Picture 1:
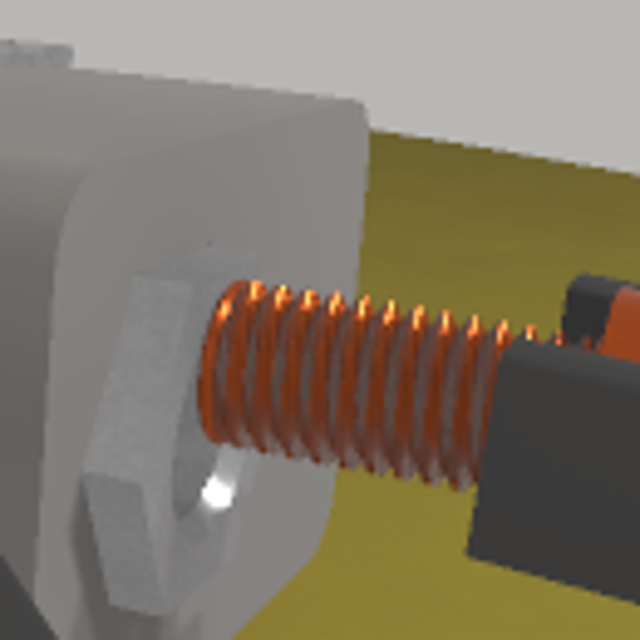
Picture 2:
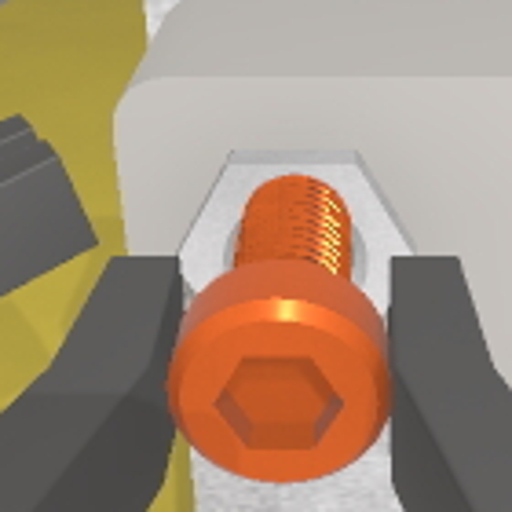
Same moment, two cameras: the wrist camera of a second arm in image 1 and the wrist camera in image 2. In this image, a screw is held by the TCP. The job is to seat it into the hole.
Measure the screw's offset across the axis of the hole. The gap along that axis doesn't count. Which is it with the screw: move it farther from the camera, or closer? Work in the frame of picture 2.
Move it farther from the camera, 6.8 mm.
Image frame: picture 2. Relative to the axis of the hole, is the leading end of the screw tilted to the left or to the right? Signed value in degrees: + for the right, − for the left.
-1
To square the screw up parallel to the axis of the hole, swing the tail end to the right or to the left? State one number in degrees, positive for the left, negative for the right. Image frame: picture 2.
1
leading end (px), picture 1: (225, 361)
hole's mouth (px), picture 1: (215, 431)
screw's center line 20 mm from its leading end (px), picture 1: (435, 398)
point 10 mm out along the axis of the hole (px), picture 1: (317, 451)
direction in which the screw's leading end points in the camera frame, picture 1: [-0.87, -0.19, 0.45]
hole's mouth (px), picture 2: (295, 263)
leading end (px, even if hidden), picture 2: (296, 222)
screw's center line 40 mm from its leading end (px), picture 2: (281, 377)
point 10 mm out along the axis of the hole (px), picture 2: (292, 297)
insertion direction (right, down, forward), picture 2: [0.00, -0.52, 0.85]
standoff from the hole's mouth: 0.2 mm
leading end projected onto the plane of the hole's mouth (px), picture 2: (296, 221)
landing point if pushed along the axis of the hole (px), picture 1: (222, 360)
